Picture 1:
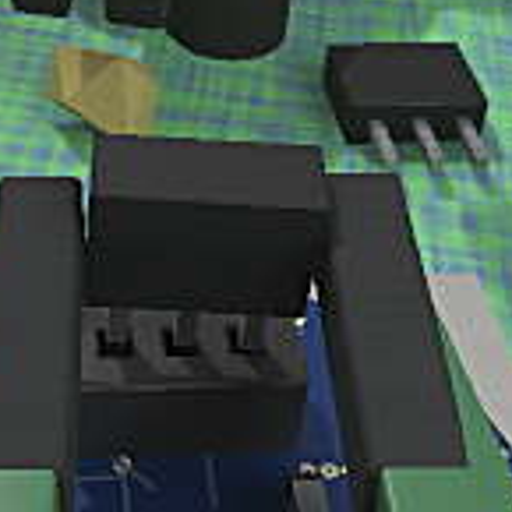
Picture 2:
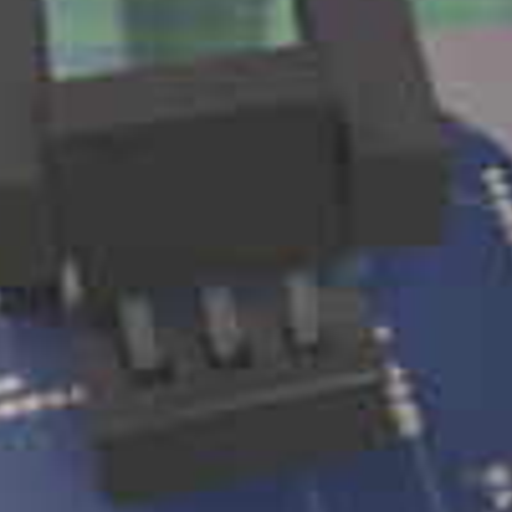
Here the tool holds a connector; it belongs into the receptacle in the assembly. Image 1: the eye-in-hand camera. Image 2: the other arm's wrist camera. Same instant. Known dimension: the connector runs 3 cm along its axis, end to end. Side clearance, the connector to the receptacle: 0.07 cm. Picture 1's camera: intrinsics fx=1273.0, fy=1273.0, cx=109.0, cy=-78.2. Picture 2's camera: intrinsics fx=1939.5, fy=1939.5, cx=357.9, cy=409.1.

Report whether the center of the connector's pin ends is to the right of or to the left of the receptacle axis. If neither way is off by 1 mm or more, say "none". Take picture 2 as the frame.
none

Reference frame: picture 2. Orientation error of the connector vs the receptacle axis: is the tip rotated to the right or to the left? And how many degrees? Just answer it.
right, 1°

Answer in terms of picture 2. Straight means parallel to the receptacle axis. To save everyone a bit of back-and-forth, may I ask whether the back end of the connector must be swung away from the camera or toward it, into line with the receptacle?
Toward

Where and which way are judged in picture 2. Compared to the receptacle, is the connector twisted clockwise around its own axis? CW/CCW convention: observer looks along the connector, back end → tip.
yes
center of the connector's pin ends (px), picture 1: (182, 337)
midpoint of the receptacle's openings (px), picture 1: (180, 341)
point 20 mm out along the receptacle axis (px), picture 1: (192, 215)
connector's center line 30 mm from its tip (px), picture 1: (209, 170)
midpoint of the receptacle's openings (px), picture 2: (228, 352)
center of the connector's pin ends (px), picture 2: (226, 349)
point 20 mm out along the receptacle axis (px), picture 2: (209, 203)
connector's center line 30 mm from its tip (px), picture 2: (183, 88)
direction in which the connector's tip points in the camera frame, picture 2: [0.08, 0.75, 0.66]
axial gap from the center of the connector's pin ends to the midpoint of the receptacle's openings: 0.5 mm
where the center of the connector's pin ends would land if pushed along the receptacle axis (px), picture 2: (227, 352)
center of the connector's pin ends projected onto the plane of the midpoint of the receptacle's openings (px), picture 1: (182, 341)

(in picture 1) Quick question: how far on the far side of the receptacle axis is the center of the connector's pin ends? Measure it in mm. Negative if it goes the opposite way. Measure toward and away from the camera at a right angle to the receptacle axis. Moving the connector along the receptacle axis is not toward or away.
0.0
